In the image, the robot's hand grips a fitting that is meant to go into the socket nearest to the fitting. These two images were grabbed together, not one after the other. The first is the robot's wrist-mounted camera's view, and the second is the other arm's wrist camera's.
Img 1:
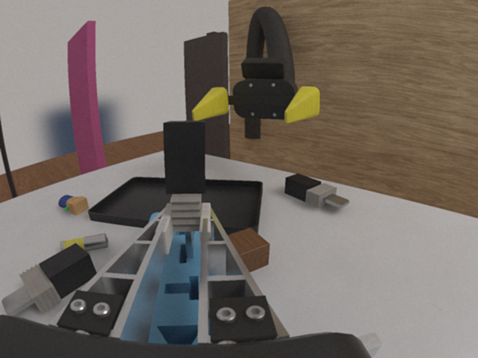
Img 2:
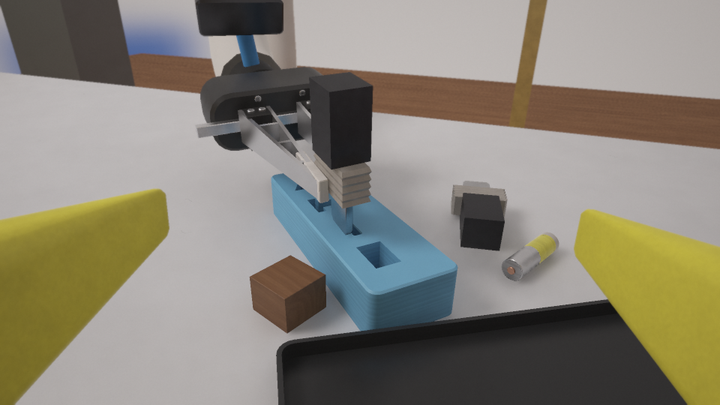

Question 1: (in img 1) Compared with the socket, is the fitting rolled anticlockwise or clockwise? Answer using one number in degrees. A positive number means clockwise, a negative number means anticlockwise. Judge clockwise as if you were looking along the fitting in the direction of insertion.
1

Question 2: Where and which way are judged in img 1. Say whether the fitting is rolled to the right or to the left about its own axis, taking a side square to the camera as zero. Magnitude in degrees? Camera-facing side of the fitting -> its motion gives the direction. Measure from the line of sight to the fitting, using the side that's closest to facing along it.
4 degrees left

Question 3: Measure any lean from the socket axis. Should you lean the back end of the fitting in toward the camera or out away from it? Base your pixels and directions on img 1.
toward

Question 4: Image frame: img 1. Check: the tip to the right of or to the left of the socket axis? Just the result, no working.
Right

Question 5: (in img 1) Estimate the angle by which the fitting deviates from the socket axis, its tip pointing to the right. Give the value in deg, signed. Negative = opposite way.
-3

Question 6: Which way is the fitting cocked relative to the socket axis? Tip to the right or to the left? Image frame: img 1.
Left
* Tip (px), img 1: (190, 251)
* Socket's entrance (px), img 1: (183, 252)
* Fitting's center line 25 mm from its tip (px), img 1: (188, 219)
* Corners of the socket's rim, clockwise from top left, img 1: (180, 244), (187, 243), (186, 262), (179, 262)
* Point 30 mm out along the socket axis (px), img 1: (177, 216)
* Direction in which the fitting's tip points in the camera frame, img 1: [-0.02, 0.96, 0.27]
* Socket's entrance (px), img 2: (349, 226)
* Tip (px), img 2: (341, 226)
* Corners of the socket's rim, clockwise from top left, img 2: (338, 219), (345, 217), (361, 233), (354, 235)
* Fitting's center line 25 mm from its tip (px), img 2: (341, 190)
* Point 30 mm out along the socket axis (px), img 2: (350, 180)
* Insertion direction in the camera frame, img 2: [-0.02, 0.90, 0.44]
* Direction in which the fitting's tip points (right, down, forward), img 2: [-0.01, 0.85, 0.53]
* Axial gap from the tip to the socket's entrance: 1.0 mm
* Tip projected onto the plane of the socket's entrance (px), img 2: (341, 227)
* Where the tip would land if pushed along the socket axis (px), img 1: (191, 252)
